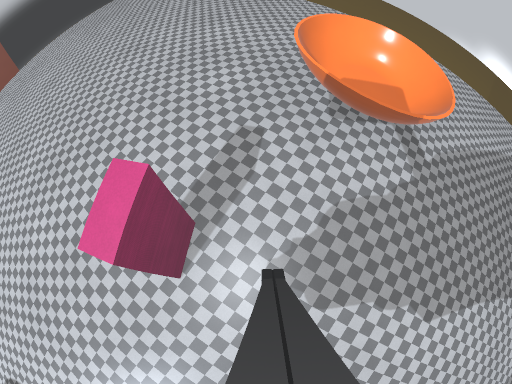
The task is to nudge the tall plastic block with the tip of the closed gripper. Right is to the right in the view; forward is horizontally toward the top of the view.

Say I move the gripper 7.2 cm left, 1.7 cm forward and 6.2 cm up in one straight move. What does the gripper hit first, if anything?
The tall plastic block

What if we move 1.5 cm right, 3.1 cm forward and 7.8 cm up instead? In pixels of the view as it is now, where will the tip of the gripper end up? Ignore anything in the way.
(343, 141)
